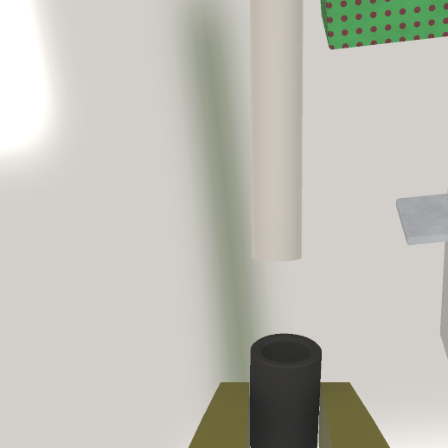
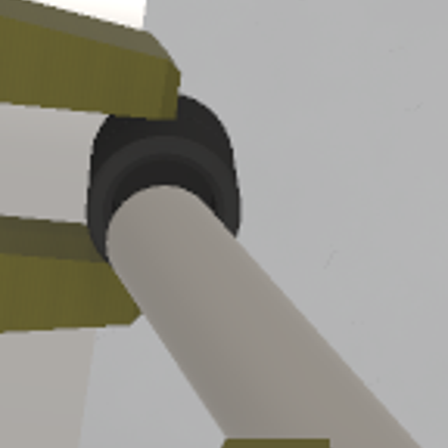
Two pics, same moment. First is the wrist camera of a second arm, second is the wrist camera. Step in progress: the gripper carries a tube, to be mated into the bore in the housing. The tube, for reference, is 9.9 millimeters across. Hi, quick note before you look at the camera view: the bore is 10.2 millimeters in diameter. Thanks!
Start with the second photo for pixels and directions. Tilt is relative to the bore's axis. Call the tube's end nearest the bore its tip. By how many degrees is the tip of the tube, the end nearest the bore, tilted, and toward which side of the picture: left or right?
10° to the left

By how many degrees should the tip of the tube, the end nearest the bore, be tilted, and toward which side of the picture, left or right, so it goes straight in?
10° to the right

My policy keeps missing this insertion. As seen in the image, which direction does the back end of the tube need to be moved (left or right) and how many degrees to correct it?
Left, 10 degrees

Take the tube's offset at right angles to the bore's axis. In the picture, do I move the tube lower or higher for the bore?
Move it lower in the picture.

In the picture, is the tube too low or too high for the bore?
It's too high in the picture.

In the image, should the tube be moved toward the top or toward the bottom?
Bottom
